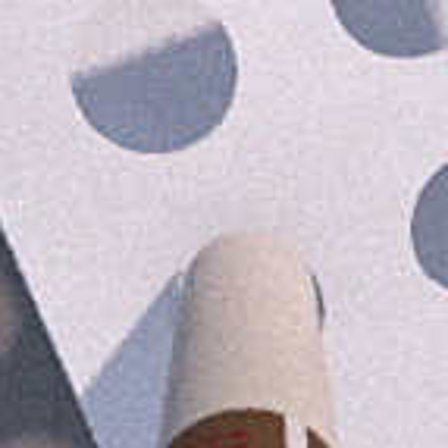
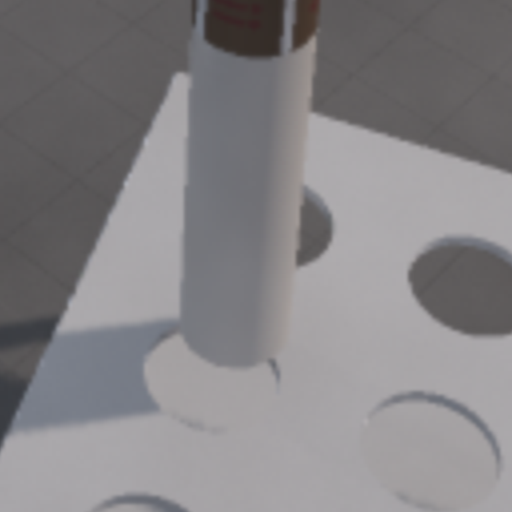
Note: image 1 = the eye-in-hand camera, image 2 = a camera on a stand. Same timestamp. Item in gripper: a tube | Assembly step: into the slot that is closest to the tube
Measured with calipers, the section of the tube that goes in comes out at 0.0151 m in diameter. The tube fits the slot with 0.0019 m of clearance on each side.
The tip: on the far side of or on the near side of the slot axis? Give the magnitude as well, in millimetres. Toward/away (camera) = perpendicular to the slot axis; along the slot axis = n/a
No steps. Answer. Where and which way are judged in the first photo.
near side, 4.4 mm
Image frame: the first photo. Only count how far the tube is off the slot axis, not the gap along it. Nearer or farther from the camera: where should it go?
farther
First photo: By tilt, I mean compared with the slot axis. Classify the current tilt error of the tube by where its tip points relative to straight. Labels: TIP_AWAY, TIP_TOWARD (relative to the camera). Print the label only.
TIP_AWAY
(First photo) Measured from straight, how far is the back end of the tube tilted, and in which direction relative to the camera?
2°, toward the camera
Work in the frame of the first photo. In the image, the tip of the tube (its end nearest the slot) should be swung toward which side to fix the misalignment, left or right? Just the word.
left
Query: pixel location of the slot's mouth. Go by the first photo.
[247, 316]
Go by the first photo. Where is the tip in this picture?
[247, 292]
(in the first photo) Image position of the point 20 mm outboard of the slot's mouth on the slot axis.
[266, 374]
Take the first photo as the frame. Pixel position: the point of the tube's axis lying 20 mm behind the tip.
[247, 350]
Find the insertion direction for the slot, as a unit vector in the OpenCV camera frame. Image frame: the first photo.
[-0.10, -0.33, 0.94]
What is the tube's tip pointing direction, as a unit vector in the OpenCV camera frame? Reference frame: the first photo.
[0.00, -0.33, 0.94]
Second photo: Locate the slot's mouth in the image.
[212, 375]
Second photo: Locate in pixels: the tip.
[233, 330]
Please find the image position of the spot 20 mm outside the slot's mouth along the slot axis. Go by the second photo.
[231, 280]
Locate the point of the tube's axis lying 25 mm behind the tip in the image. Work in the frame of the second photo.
[242, 197]
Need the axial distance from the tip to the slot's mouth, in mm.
5.1 mm
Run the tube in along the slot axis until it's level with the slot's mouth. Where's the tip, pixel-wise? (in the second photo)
[229, 353]
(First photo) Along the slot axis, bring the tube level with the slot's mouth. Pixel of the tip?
[243, 280]
